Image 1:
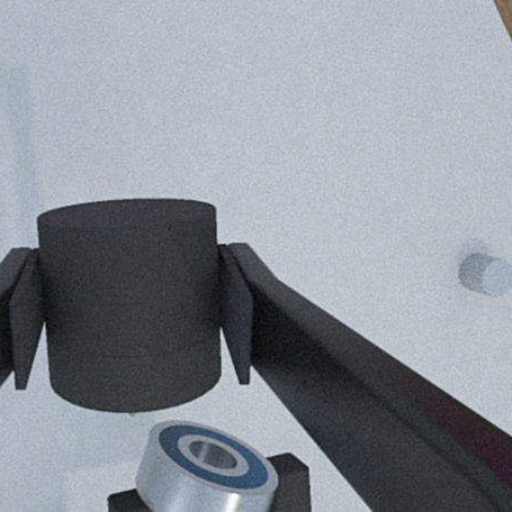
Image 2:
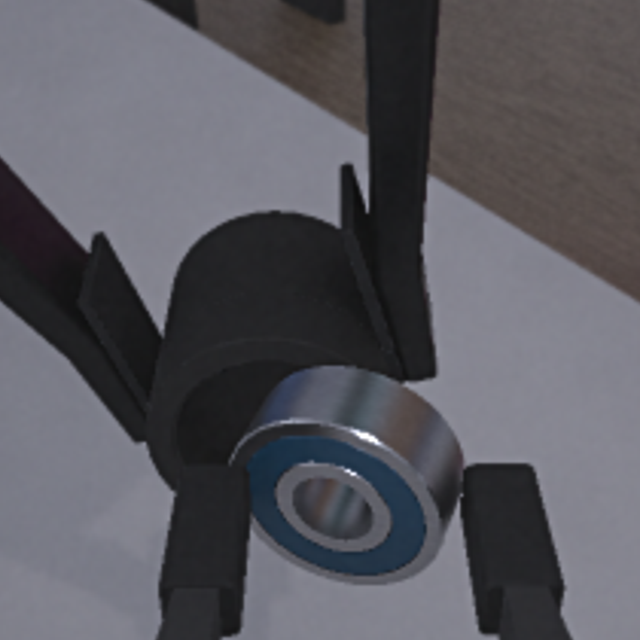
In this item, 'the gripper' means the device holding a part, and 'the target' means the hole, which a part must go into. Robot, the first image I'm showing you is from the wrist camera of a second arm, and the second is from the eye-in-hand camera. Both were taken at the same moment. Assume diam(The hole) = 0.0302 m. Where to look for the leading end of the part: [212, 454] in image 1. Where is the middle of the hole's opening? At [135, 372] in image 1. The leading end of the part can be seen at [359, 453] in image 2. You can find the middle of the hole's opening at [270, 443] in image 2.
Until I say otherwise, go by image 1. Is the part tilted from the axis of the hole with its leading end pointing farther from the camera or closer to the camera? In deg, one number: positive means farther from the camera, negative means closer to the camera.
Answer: +4
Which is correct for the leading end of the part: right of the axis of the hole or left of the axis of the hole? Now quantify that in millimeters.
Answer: right, 17 mm
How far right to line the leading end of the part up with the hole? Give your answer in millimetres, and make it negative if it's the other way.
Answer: -17
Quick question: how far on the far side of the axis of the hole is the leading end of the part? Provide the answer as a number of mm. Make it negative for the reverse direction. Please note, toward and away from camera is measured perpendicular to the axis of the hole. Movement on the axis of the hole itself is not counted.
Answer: -7
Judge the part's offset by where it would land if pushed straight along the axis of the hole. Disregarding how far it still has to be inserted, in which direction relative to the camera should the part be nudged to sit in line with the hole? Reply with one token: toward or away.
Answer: away
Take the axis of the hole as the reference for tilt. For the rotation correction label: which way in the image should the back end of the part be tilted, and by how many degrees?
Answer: Right, 20°
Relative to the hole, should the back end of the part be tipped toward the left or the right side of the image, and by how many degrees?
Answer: Toward the right side, 20 degrees
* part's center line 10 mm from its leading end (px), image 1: [199, 494]
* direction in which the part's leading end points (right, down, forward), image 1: [0.29, -0.95, -0.10]
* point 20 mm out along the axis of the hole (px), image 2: [265, 532]
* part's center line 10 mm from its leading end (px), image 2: [335, 503]
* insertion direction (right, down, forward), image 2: [0.01, -0.70, 0.72]
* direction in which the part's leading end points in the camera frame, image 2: [0.35, -0.69, 0.63]
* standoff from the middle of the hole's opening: 17 mm
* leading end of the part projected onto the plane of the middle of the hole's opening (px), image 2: [356, 380]
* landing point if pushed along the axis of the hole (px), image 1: [210, 383]
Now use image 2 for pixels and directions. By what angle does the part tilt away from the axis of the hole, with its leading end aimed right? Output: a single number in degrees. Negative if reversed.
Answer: +20
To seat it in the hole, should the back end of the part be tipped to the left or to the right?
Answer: right
